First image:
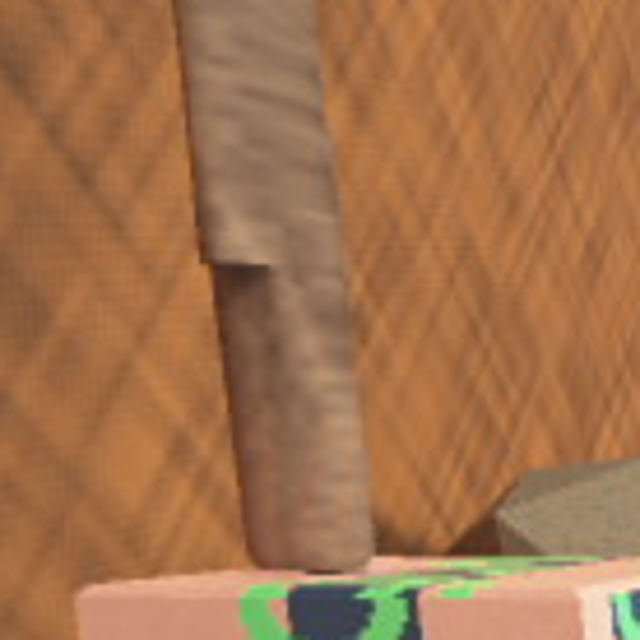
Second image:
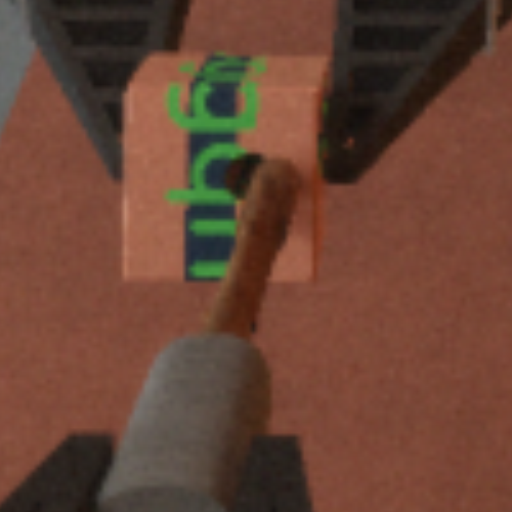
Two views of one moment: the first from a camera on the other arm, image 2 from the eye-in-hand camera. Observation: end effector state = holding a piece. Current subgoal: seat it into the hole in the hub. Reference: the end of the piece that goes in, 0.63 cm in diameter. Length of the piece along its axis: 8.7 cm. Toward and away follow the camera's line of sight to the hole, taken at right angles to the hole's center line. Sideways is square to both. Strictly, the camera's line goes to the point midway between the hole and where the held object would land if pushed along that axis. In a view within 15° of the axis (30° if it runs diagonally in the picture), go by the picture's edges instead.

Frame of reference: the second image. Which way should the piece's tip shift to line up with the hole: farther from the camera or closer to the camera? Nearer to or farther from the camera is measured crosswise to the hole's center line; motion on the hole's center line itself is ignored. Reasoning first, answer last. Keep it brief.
The second image: tip at (277, 178), hole at (251, 179)
The first image: tip at (313, 568), hole at (377, 571)
Let g be the gap along the axis, d the offset away from the second image's camera, and s the offset to the right in the second image
s ≈ 3.3 mm
In the second image it looks -1.1 mm out along the axis: 0.33 g + 0.94 d - 0.02 s = -1.1
In the first image it looks 0.2 mm out along the axis: 1.0 g + 0.04 d + 0.04 s = 0.2
Solving: g = 0.1 mm, d = -1.1 mm
Answer: farther

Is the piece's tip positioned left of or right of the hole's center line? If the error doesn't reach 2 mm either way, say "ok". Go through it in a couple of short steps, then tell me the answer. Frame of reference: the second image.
Tip at (277, 178), hole at (251, 179)
Gap along the axis ≈ 0.1 mm
Pushed straight in, it lands at (278, 178)
Its miss has a component of 25.2 px right
Scale that way ≈ 7.56 px/mm
Offset = 25.2 / 7.56 = 3.3 mm
Answer: right

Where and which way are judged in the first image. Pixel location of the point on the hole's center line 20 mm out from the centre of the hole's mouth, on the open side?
(335, 202)

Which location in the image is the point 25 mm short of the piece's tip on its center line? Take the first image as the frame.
(257, 100)

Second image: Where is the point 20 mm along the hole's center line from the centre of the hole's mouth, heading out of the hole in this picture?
(231, 234)

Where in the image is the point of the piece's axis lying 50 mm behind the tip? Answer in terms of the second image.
(226, 345)

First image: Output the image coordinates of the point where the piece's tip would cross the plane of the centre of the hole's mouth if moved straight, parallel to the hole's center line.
(314, 571)

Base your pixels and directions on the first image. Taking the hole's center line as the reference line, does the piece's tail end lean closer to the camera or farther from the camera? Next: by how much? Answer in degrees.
0°
